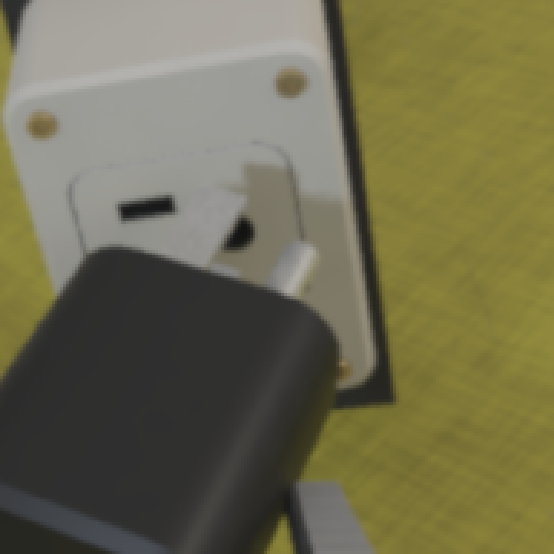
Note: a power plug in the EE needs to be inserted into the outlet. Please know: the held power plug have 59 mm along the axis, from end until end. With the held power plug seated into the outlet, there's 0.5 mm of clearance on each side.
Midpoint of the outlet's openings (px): (190, 239)
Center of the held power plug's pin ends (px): (259, 241)
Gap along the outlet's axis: 14.8 mm
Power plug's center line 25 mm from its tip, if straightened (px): (266, 370)
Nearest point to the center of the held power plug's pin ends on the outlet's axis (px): (190, 304)
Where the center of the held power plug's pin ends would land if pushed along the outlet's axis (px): (255, 177)
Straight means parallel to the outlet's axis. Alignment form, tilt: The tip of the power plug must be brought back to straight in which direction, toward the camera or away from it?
The tip must be brought back 3° away from the camera.
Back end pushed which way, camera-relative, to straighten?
Toward the camera.
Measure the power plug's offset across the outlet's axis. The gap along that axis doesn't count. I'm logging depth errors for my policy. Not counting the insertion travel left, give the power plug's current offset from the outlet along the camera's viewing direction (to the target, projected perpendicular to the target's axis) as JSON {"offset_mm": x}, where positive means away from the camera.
{"offset_mm": -10.3}
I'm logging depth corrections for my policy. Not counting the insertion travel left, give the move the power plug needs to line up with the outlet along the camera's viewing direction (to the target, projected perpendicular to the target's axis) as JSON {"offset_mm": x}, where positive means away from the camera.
{"offset_mm": 10.3}
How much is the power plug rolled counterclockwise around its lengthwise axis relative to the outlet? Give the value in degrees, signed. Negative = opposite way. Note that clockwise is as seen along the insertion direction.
-14
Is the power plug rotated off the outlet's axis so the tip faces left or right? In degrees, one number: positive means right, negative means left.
22
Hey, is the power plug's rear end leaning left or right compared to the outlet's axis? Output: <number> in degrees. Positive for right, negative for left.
-22
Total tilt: 22°
